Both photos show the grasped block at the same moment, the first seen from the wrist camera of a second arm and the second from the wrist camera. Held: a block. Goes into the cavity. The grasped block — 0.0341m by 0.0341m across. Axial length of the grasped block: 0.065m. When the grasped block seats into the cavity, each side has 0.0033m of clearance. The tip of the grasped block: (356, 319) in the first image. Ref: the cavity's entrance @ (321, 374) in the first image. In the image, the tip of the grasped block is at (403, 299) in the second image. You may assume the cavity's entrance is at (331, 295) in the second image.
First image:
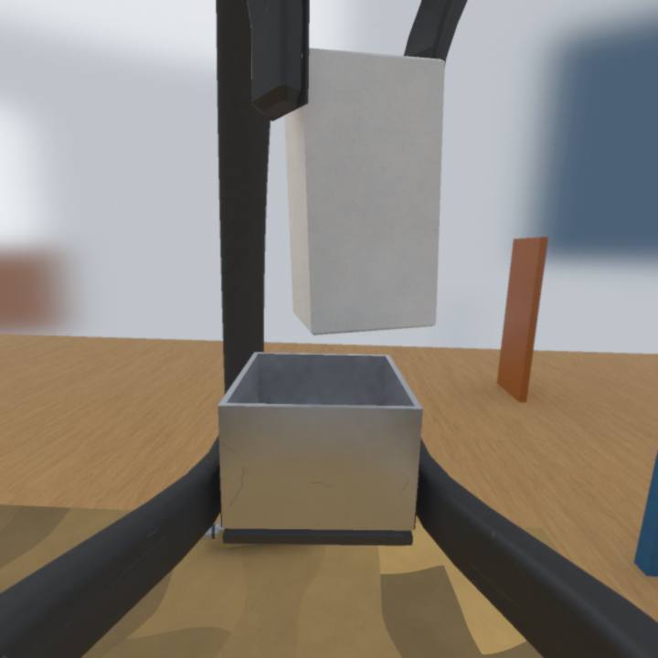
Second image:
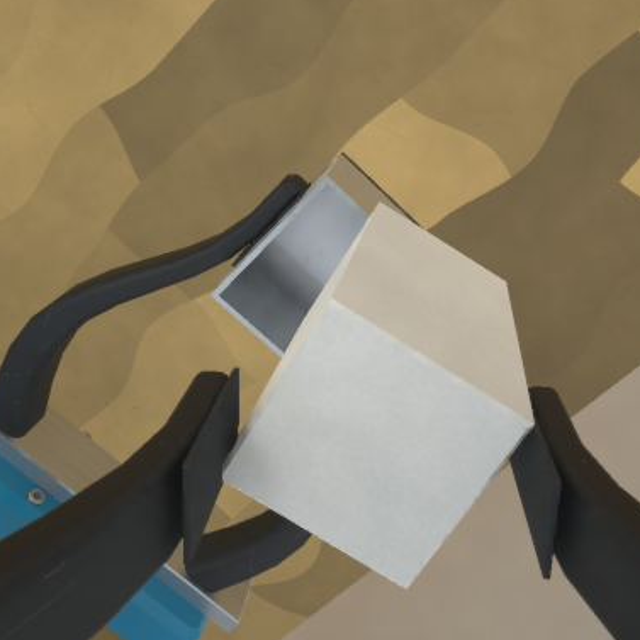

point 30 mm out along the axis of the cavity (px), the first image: (323, 261)
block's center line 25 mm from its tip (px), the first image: (356, 234)
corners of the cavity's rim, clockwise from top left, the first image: (258, 353), (385, 355), (414, 406), (226, 403)
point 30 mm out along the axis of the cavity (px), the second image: (313, 347)
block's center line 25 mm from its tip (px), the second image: (393, 343)
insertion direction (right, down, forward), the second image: [0.03, -0.26, 0.96]
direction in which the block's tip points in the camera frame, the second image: [0.07, -0.24, 0.97]
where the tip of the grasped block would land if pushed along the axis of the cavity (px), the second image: (404, 281)
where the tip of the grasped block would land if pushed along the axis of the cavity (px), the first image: (355, 359)
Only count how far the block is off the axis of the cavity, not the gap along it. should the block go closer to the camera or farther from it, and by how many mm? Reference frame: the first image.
closer to the camera, 16.3 mm
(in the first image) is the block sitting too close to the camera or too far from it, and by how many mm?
too far from the camera, 16.3 mm
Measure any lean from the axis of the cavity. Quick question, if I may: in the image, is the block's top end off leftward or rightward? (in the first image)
It is off 3° leftward.
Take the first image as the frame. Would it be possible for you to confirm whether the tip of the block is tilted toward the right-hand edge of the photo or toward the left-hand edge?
It is tilted toward the right-hand edge.
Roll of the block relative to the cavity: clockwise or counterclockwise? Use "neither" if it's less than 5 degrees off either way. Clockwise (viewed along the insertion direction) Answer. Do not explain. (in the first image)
counterclockwise
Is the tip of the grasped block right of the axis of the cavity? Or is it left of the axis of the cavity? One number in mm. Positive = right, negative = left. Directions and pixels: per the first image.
9.6
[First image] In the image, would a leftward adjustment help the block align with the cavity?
Yes
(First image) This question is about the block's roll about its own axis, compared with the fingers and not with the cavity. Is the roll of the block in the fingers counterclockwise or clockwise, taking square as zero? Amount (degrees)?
29 degrees clockwise
